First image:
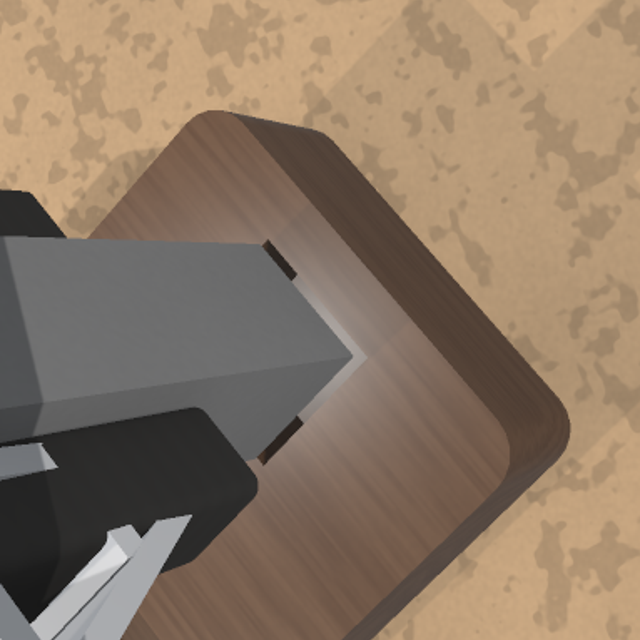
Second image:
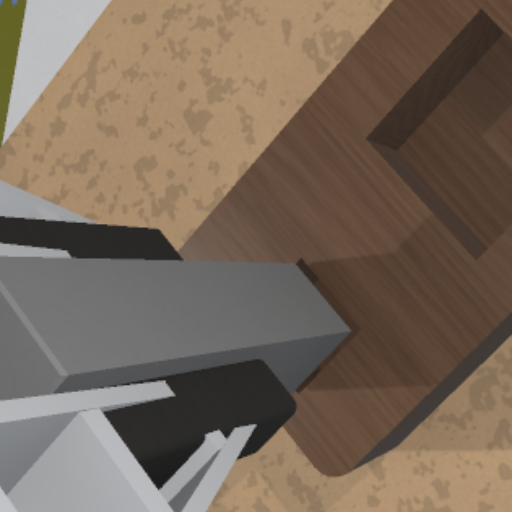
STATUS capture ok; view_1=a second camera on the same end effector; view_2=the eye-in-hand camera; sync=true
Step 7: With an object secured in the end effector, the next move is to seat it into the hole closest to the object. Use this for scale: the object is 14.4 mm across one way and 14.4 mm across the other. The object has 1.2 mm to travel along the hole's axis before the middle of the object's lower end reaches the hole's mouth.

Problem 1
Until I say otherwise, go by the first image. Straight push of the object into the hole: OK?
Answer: Yes. It's lined up and straight, so guide it straight in.
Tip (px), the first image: (259, 351)
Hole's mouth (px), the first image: (265, 352)
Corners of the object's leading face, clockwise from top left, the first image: (261, 244), (355, 355), (257, 458), (168, 346)
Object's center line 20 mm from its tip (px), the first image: (112, 369)
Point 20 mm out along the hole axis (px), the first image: (122, 370)
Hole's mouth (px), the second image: (299, 326)
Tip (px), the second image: (294, 327)
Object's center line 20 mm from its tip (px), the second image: (205, 339)
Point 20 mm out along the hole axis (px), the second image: (212, 336)
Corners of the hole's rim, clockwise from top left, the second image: (301, 257), (361, 329), (298, 394), (241, 323)
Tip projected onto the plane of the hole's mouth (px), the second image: (299, 327)
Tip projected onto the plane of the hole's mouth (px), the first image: (266, 350)
